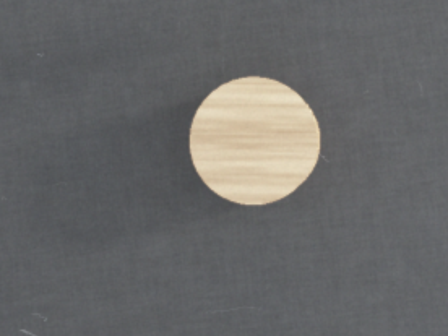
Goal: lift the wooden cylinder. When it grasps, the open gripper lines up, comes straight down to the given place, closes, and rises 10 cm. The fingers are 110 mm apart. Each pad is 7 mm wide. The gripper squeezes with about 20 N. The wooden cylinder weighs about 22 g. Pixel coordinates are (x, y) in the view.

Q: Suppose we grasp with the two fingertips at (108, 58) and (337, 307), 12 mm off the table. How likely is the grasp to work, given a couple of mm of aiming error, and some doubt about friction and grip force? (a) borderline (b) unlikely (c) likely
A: b
